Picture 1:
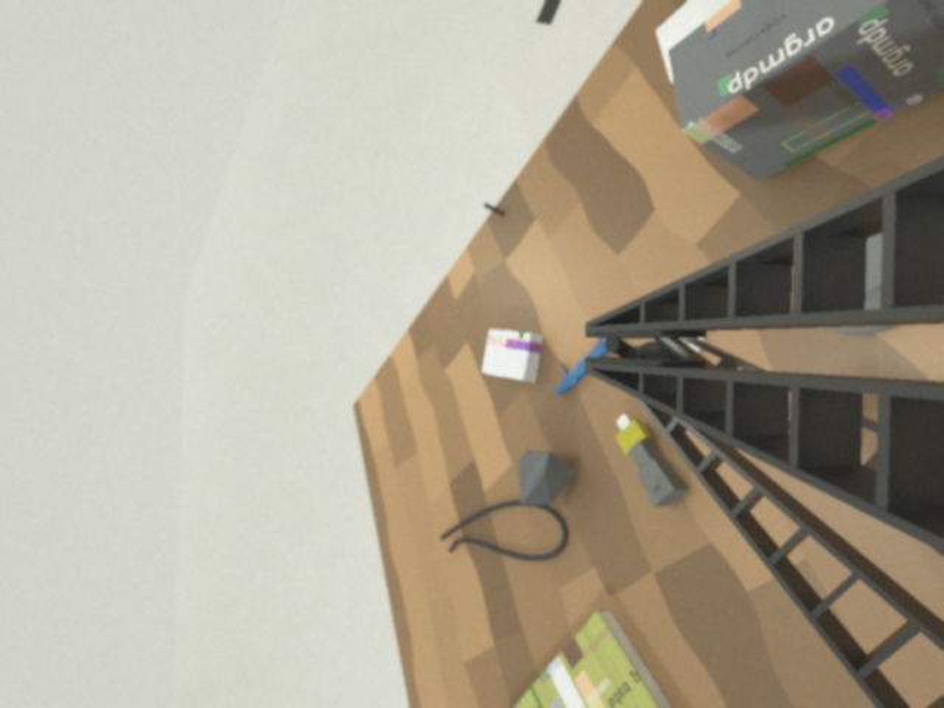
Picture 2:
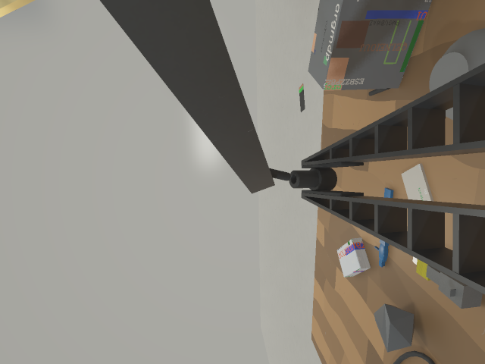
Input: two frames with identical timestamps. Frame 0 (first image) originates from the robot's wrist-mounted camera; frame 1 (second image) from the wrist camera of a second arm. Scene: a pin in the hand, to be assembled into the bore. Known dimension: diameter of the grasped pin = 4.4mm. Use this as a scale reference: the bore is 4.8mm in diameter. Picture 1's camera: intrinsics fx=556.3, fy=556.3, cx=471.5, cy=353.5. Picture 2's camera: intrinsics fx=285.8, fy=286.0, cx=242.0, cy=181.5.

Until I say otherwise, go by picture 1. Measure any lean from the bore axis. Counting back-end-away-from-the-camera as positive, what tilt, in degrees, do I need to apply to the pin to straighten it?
9 degrees

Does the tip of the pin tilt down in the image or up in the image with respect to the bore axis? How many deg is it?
6° down

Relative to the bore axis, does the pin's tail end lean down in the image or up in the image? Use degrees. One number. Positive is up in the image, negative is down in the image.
6

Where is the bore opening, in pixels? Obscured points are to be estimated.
[638, 360]

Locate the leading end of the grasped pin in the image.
[635, 355]

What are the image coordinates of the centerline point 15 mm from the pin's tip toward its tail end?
[624, 349]

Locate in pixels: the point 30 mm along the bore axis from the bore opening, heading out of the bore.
[599, 362]

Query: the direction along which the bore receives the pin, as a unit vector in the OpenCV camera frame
[0.60, 0.00, 0.80]

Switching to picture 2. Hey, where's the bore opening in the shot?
[293, 179]

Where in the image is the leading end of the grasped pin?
[288, 176]

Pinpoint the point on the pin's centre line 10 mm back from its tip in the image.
[272, 173]

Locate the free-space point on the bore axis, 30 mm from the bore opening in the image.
[241, 179]

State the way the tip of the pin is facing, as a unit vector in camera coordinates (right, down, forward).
[0.87, 0.17, 0.46]

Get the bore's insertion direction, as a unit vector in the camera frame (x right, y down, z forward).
[0.91, -0.01, 0.42]

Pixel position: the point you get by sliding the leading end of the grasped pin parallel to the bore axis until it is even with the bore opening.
[292, 177]

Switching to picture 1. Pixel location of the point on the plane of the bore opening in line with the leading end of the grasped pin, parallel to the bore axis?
[637, 355]

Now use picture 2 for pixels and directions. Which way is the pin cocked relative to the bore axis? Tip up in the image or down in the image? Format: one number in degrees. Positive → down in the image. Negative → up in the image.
10

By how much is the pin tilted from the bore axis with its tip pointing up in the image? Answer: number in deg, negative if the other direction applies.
-10

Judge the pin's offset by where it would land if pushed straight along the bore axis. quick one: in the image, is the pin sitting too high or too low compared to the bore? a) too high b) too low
a
